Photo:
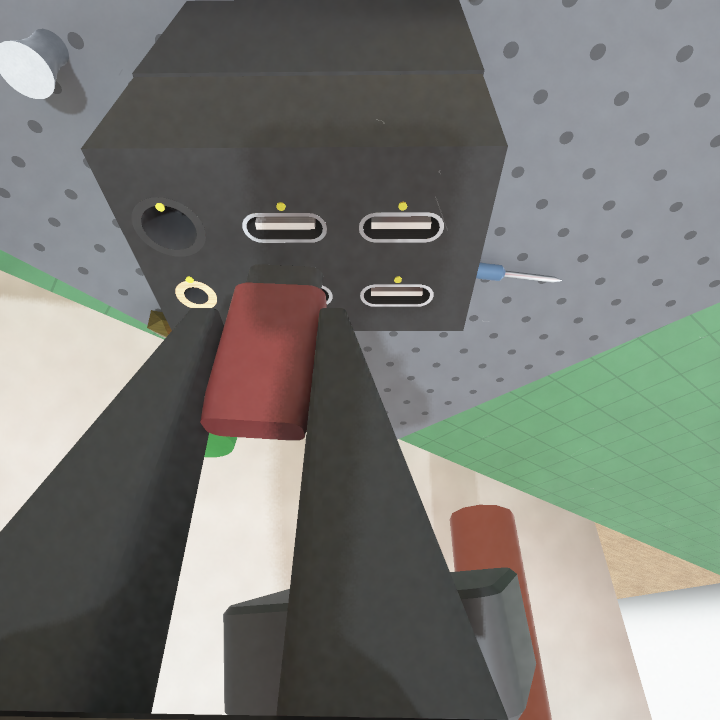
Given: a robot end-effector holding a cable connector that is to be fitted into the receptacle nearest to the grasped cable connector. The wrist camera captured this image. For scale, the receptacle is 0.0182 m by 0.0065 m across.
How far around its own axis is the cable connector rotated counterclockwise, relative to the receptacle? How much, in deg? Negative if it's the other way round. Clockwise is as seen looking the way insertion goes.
0
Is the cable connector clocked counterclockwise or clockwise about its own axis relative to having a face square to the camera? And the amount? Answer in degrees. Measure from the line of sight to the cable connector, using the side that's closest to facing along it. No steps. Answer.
17 degrees counterclockwise
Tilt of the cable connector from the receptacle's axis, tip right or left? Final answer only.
Right
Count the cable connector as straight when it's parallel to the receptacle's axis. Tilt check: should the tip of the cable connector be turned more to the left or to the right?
left
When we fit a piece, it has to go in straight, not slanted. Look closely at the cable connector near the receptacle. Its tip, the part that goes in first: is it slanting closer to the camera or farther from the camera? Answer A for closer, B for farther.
A
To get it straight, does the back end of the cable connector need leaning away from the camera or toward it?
Toward the camera
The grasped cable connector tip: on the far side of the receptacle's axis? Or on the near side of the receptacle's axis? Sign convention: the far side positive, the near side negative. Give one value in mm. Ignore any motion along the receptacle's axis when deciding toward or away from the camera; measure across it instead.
6.0
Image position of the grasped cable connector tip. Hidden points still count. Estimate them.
(286, 273)
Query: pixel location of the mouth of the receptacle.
(284, 228)
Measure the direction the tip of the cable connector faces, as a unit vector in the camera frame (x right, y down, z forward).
[0.07, -0.84, 0.53]
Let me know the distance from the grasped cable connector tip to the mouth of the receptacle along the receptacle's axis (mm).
8.8
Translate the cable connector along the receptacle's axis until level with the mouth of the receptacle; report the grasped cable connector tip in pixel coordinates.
(290, 249)
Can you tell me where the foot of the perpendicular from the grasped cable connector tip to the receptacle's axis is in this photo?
(280, 252)
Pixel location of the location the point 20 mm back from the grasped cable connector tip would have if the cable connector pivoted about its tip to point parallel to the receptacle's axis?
(275, 337)
